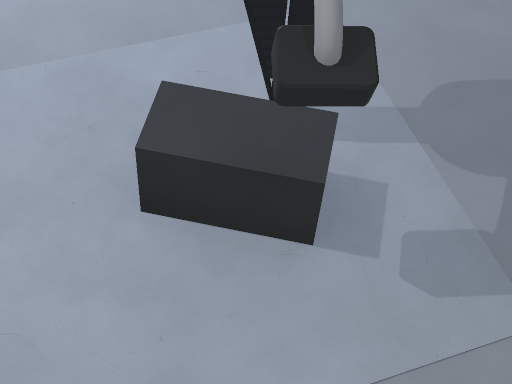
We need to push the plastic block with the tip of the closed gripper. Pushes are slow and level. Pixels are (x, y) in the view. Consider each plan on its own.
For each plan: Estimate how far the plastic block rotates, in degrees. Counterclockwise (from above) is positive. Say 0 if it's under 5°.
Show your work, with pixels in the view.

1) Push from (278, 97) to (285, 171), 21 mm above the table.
Center of mass: (237, 163)
Looking along the push, its line passes 32 mm left of the center of mass.
Pushing on the left turns it clockwise.
Answer: -22

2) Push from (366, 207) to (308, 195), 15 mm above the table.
Center of mass: (237, 163)
The line of the push goes through the center of mass.
That leaves almost no lever to turn it.
Answer: 0
